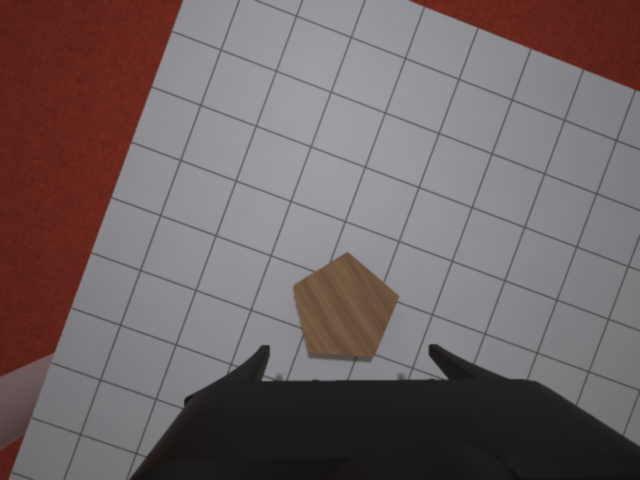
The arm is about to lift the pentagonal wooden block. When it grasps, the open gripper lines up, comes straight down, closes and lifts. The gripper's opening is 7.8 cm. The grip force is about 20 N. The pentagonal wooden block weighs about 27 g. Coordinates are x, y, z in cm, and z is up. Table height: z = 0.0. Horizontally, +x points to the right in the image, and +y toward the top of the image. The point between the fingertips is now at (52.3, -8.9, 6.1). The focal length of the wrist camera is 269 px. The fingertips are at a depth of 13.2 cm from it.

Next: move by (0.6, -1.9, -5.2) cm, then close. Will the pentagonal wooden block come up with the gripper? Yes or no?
Yes

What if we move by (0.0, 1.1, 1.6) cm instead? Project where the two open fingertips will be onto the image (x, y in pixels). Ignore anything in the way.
(263, 341) and (444, 340)

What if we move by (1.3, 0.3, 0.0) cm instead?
(296, 344) and (453, 343)

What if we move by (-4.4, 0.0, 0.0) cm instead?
(178, 351) and (339, 350)

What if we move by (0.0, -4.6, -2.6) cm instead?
(277, 409) and (409, 408)

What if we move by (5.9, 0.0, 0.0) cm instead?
(390, 349) and (545, 348)

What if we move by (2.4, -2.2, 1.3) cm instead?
(318, 411) and (492, 409)

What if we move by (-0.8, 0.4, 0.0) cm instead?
(252, 343) and (411, 342)
